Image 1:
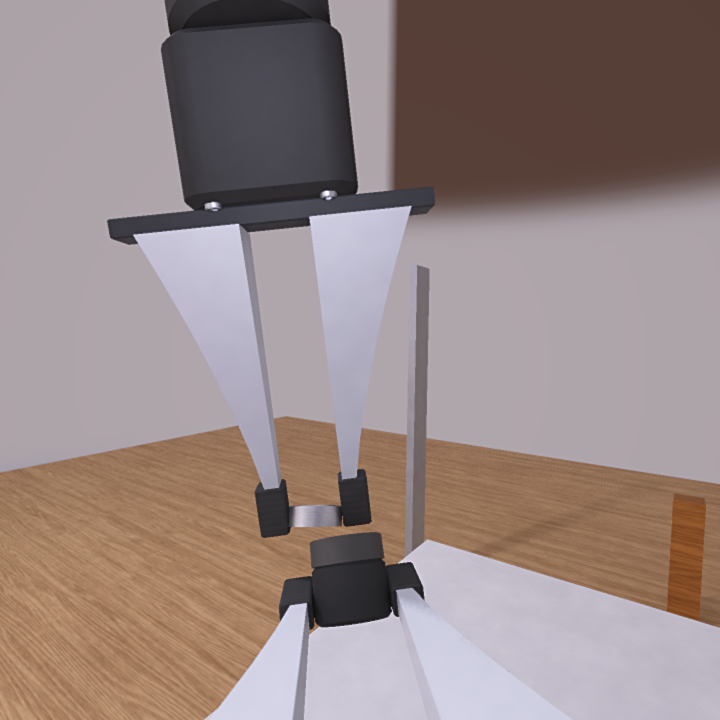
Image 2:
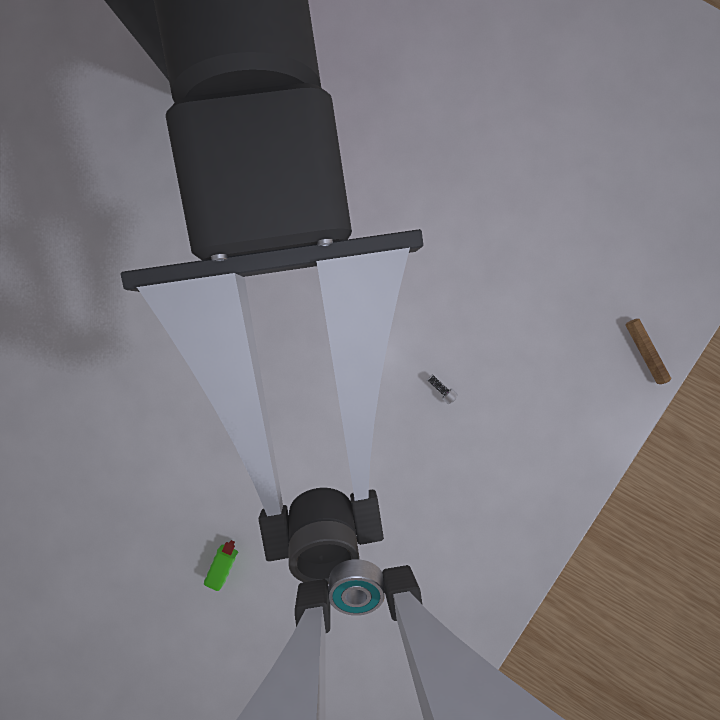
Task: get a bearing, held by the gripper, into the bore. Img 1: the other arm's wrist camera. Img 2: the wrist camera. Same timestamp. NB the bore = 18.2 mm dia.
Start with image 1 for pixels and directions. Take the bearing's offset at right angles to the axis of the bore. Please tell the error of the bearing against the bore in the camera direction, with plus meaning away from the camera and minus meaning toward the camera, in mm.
+4 mm
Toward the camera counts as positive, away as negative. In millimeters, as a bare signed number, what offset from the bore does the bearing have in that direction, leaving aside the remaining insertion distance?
-4
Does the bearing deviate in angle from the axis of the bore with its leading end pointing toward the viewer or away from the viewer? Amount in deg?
away, 6°
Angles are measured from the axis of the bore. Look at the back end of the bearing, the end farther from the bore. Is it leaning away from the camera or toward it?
Toward it
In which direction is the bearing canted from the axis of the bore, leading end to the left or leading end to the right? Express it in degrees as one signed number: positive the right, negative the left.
-6
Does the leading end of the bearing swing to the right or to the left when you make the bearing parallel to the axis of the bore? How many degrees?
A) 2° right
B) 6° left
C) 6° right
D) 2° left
C
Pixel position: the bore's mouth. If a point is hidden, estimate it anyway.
(345, 537)
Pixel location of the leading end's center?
(315, 526)
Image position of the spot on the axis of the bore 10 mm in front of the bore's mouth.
(342, 506)
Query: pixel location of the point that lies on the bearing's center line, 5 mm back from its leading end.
(315, 511)
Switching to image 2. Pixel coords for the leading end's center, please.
(356, 579)
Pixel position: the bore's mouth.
(324, 563)
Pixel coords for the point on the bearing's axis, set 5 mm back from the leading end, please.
(356, 592)
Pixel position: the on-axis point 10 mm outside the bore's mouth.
(326, 591)
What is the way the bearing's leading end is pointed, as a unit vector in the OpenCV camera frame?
[-0.01, -0.42, 0.91]
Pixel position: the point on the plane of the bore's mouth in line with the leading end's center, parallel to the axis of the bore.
(354, 565)
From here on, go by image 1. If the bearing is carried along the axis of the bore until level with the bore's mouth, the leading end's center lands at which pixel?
(316, 542)
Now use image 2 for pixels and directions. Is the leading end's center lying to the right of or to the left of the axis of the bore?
right
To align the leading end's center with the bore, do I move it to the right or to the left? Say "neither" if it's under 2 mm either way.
left
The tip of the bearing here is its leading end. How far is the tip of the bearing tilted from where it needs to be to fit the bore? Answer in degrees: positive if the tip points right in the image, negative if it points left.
+7°
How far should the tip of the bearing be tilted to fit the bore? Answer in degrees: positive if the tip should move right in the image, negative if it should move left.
-7°
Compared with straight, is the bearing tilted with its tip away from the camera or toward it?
It's tilted with its tip away from the camera.
